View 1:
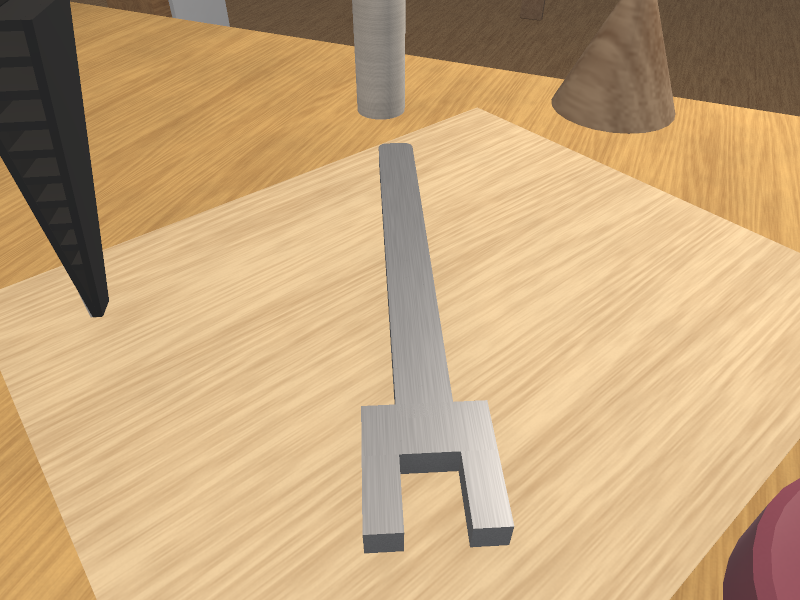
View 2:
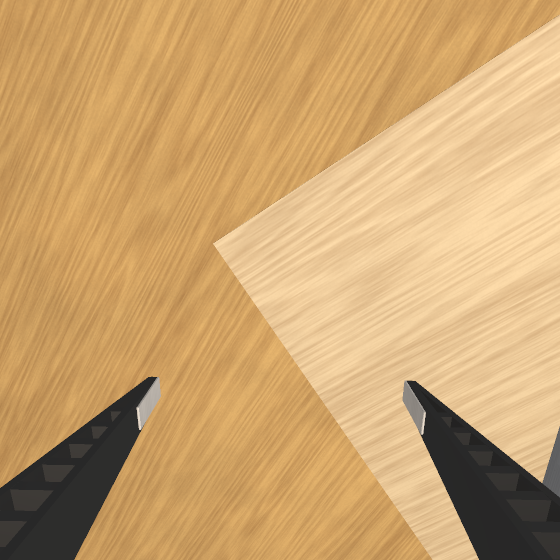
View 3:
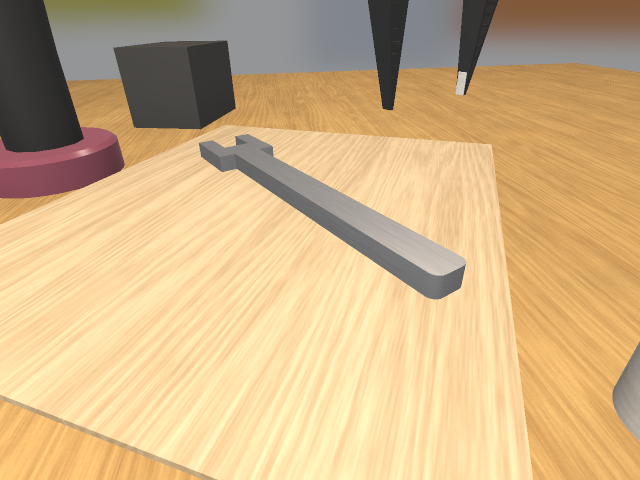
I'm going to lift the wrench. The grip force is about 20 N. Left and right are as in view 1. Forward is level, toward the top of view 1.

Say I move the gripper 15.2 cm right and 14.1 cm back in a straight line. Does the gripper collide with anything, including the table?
No.
